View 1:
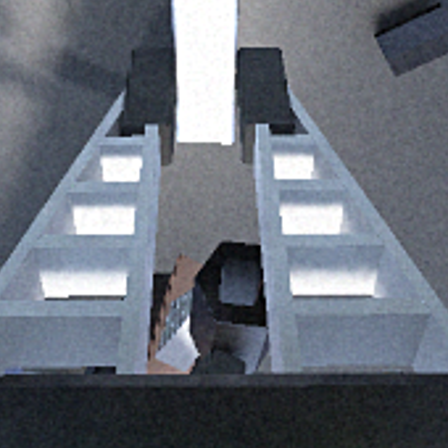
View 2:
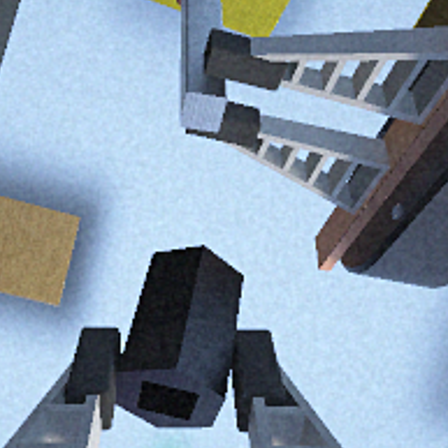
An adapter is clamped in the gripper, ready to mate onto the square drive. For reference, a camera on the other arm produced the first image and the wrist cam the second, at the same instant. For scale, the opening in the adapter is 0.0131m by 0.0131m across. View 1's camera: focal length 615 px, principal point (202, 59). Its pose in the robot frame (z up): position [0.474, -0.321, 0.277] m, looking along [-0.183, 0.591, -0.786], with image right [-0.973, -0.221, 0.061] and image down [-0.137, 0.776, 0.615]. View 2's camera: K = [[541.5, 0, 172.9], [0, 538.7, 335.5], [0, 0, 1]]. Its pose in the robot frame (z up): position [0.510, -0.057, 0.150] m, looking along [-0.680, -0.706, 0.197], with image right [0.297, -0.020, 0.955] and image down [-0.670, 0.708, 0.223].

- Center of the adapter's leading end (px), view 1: (244, 282)
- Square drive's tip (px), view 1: (207, 123)
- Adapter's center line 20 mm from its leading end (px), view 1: (237, 311)
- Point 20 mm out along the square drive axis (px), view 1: (207, 186)
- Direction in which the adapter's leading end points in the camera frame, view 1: [0.06, -0.71, -0.70]
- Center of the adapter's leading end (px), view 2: (193, 281)
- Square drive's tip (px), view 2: (202, 112)
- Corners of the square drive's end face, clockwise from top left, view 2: (186, 91), (227, 98), (218, 132), (179, 126)
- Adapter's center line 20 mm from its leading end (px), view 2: (180, 338)
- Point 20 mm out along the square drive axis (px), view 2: (203, 156)
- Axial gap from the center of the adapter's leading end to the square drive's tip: 58.4 mm
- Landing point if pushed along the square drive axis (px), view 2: (192, 138)
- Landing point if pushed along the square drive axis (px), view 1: (251, 121)
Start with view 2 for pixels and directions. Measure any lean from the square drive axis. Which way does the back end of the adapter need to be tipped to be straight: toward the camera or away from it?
The back end needs to be tipped away from the camera.
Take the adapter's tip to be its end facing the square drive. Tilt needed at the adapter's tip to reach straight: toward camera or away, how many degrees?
Toward, 7°
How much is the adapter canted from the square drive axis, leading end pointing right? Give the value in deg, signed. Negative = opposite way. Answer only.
9
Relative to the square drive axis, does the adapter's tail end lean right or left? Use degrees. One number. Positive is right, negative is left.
-9
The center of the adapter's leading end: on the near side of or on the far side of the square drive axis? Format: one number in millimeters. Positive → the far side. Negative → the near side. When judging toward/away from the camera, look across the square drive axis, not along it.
9.6
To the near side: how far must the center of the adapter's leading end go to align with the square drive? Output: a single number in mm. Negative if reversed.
9.6
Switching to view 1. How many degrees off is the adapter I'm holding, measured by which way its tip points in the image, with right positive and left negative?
4°
